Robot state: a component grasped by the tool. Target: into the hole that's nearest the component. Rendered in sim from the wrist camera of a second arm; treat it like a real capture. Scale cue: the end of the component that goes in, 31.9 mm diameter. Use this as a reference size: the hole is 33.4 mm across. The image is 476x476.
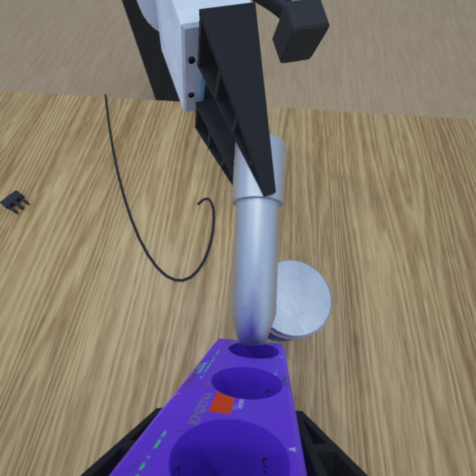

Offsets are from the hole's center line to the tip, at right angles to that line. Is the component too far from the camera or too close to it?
Too far from the camera, by 4.9 mm.
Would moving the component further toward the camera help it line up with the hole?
Yes
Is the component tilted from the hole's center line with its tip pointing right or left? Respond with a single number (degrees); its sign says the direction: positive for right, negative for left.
0
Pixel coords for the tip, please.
(251, 341)
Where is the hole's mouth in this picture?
(253, 349)
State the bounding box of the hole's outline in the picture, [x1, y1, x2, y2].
[228, 342, 279, 358]
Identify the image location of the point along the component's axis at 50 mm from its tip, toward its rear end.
(254, 267)
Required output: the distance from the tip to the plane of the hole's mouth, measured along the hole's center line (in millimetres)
3.8 mm
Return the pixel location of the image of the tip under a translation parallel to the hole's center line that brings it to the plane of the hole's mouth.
(251, 347)
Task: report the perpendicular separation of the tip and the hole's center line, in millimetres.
5.1 mm
